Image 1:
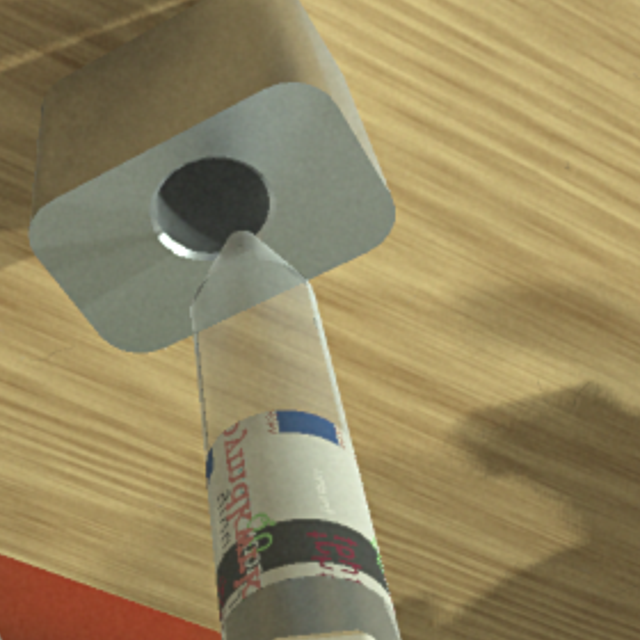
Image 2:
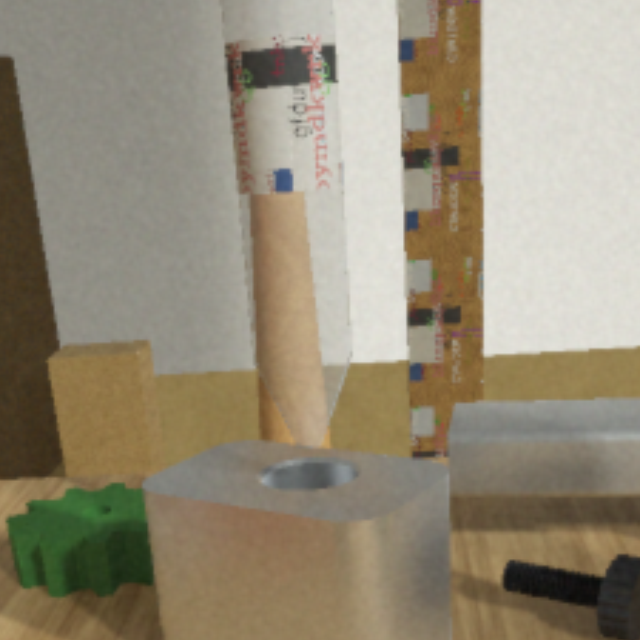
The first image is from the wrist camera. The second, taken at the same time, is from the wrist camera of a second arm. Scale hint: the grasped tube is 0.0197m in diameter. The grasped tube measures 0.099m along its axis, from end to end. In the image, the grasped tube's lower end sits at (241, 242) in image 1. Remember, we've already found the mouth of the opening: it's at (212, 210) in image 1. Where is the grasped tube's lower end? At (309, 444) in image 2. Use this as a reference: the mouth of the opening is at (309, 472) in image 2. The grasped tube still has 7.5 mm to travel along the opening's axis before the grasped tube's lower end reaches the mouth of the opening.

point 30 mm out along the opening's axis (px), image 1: (229, 322)
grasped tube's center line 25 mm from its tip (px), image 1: (258, 341)
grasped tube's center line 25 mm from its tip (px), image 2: (300, 320)
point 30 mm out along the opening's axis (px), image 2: (299, 329)
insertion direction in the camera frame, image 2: [0.08, 0.90, 0.42]
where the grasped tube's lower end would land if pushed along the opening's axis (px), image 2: (311, 479)
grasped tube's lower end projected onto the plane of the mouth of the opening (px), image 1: (237, 217)
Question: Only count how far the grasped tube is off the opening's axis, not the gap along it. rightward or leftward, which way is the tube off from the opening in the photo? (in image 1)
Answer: rightward
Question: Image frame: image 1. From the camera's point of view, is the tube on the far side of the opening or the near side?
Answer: The far side
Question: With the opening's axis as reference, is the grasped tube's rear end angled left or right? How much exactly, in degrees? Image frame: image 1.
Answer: 0 degrees
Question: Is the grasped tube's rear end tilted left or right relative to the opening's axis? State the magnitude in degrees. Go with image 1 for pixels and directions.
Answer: 0 degrees
